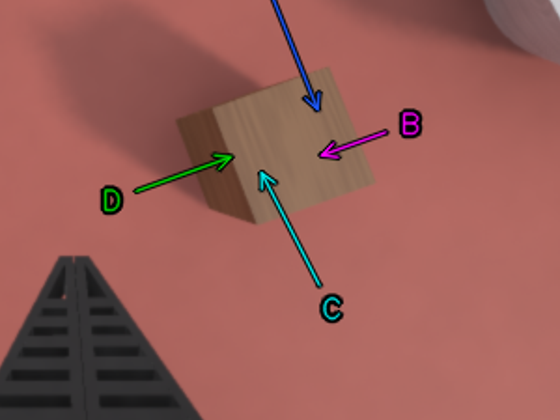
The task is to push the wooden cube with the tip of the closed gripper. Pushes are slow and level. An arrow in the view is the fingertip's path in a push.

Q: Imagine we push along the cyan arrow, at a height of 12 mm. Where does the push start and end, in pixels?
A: From (319, 285) to (261, 173)

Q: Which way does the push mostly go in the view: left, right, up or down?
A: up

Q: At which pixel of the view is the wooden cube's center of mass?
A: (261, 146)

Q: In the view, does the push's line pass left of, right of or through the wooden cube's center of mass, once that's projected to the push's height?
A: Through it

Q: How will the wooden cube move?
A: It slides along with almost no turn.
